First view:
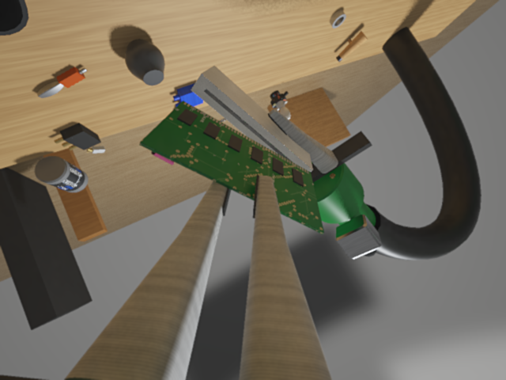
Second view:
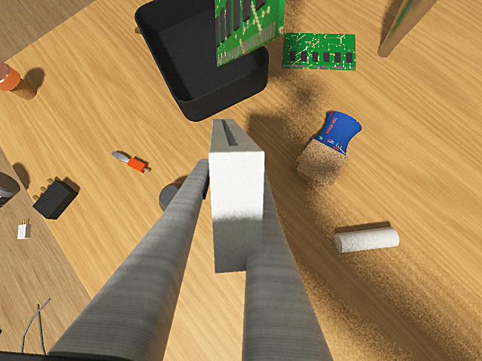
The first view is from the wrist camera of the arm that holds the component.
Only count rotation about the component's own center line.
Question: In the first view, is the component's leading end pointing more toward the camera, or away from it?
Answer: away
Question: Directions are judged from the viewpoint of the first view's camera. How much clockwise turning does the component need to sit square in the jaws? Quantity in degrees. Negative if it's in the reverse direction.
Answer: -28
